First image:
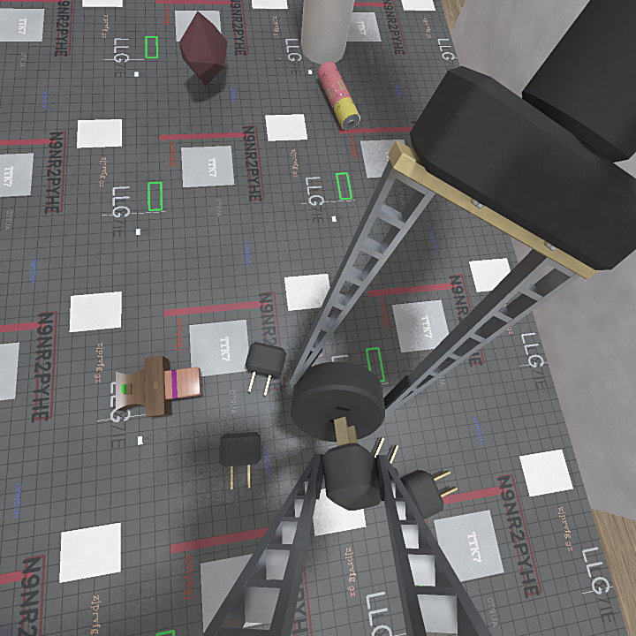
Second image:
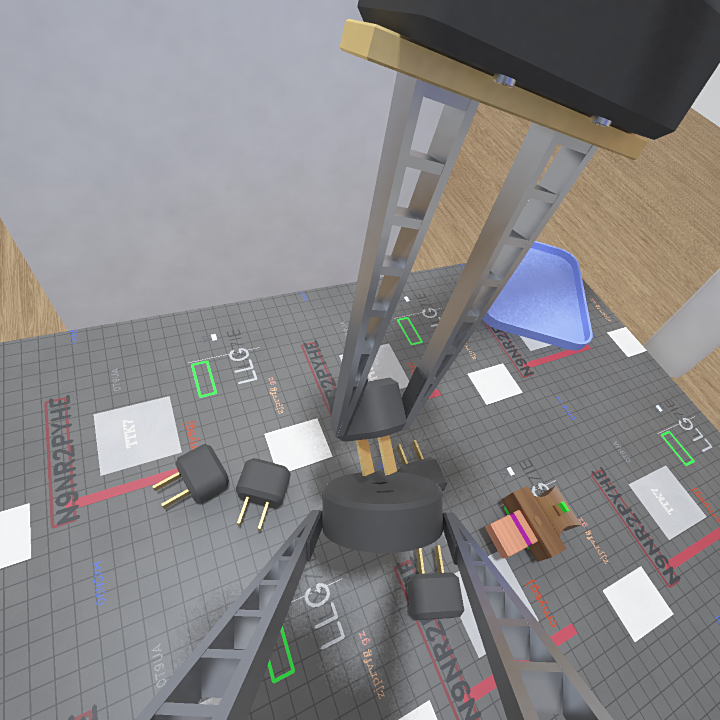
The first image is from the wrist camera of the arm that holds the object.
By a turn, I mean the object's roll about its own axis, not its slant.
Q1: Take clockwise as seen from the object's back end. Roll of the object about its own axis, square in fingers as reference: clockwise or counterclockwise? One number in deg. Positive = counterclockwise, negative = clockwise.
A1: +20
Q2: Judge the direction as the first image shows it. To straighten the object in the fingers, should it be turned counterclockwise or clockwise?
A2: Clockwise
